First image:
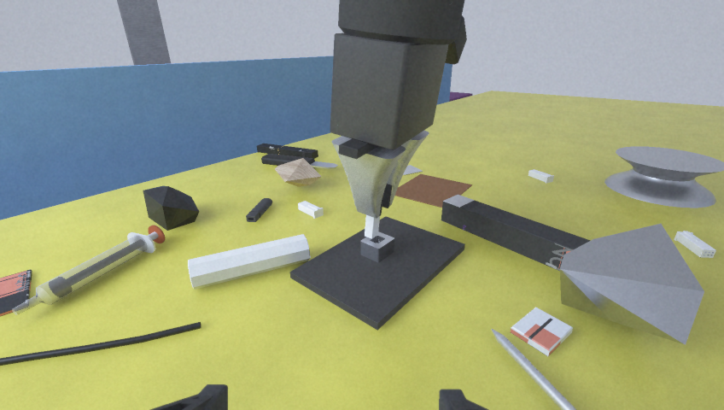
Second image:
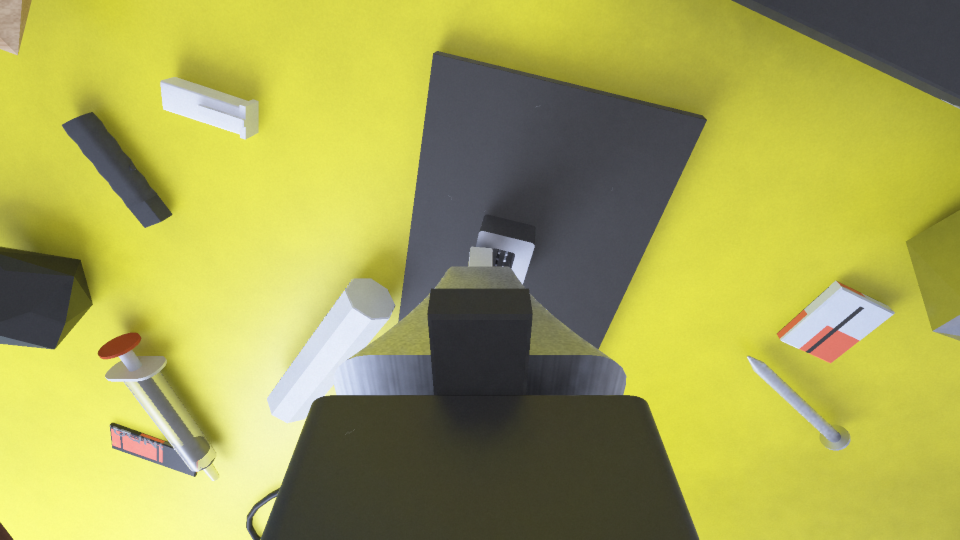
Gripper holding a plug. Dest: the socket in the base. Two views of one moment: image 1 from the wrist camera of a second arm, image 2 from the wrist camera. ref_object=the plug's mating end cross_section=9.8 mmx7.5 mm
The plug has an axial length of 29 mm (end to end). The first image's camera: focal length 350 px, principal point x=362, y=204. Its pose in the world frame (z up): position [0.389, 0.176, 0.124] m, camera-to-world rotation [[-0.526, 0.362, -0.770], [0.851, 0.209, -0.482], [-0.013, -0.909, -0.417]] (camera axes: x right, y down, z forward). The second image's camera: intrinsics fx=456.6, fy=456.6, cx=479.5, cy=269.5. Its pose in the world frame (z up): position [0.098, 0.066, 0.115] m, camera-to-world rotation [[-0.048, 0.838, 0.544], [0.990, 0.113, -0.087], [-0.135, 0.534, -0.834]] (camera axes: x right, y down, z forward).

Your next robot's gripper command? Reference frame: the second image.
Tilt the plug's tail end 6° left, pivoting on its tip. Roll it 7° clockwise, as seen from its tail end. Shift the plug 6.8 mm right and 0.6 mm to the far side. Then slide it straight in.
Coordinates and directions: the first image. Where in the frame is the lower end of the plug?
x=371, y=235
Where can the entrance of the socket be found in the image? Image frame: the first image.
x=377, y=239
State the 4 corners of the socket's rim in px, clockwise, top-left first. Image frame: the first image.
x=369, y=240, x=377, y=235, x=385, y=238, x=377, y=243
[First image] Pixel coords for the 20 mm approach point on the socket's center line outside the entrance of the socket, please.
x=377, y=216
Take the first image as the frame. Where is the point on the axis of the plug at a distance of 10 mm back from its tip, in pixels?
x=372, y=224
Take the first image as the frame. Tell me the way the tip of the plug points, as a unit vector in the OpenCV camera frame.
[-0.07, 0.89, 0.46]
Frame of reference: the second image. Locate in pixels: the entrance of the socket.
x=500, y=263
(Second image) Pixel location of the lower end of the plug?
x=480, y=259
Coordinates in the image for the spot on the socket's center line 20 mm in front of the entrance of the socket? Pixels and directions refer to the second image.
x=493, y=297
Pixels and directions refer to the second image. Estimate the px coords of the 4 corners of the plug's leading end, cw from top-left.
x=470, y=246, x=493, y=247, x=490, y=272, x=468, y=270
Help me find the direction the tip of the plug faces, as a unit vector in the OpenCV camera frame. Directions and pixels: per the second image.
[0.04, -0.54, 0.84]
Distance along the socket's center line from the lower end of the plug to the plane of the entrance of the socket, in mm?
1.3 mm
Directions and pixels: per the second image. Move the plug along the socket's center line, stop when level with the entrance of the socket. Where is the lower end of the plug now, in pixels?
x=481, y=257
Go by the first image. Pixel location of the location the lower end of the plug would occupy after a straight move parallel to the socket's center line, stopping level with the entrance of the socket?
x=371, y=236
